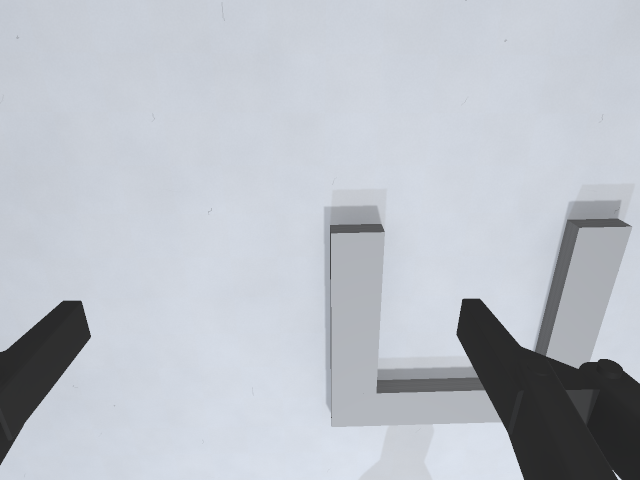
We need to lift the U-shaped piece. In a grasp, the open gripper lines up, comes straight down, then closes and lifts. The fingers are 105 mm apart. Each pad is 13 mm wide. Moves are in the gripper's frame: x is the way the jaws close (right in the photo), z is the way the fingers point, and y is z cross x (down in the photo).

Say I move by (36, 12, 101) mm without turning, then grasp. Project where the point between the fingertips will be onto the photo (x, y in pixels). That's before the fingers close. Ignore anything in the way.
(360, 222)

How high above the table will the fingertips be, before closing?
6 mm

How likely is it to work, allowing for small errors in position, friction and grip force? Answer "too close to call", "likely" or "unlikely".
too close to call

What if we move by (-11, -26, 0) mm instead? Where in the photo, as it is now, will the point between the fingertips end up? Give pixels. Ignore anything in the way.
(227, 234)

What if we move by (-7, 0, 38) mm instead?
(262, 257)

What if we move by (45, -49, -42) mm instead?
(548, 205)

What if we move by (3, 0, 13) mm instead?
(286, 294)
